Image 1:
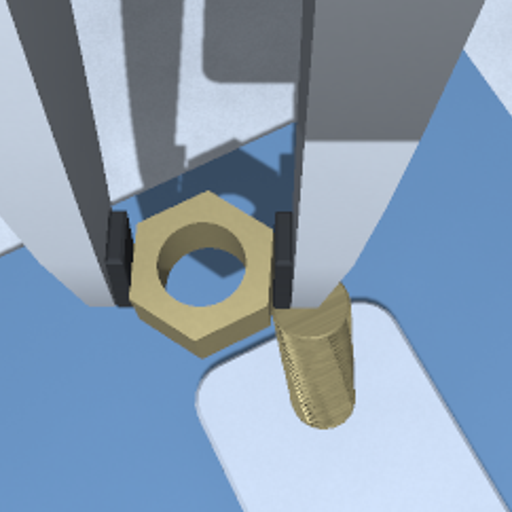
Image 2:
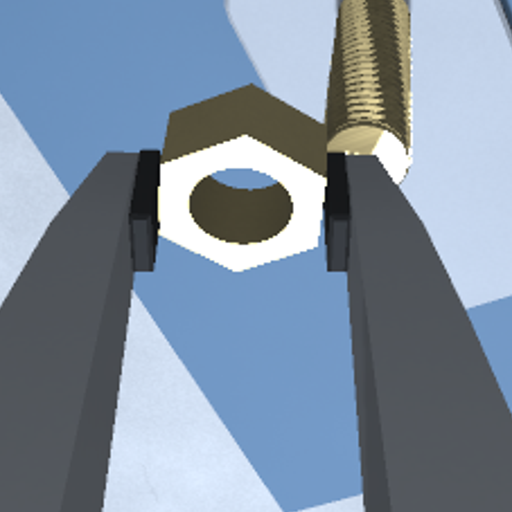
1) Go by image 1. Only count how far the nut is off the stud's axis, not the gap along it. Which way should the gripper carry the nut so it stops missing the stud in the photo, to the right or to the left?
It should carry it to the right.
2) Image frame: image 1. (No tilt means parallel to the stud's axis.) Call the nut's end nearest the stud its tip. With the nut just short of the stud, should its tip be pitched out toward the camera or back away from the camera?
Out toward the camera
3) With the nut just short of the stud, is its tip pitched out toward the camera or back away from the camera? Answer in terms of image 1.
Back away from the camera
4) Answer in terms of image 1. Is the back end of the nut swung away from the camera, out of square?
No
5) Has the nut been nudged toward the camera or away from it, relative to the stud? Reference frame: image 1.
Away from it
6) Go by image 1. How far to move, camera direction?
5.1 mm toward the camera.
